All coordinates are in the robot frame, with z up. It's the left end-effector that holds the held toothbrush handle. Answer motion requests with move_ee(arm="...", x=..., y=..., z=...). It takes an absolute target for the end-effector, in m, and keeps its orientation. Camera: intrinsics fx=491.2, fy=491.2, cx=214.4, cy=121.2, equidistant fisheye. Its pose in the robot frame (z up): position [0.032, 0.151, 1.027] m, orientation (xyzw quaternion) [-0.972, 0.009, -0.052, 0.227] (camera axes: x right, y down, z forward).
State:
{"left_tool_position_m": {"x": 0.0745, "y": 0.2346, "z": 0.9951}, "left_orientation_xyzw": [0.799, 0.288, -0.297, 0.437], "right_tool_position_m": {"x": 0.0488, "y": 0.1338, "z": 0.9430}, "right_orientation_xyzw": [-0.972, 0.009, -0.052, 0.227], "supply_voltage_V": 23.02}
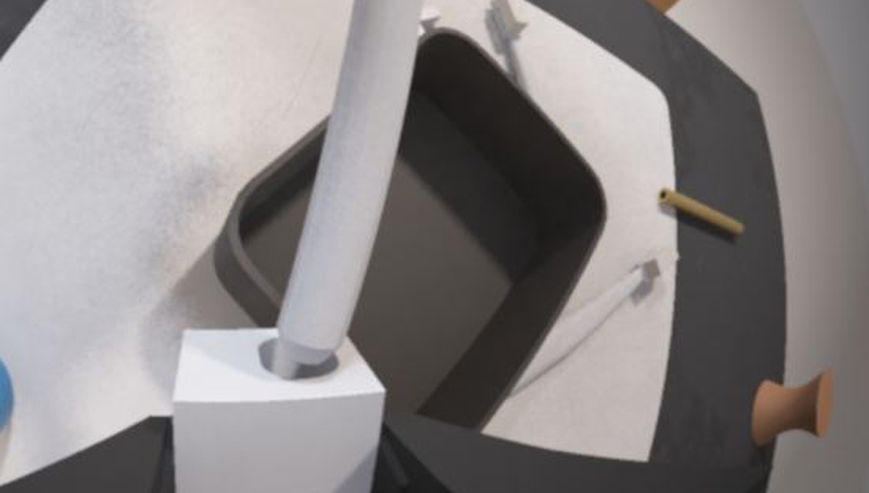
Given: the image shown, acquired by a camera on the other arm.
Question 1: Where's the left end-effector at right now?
{"x": 0.0745, "y": 0.2346, "z": 0.9951}
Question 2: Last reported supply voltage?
23.02 V
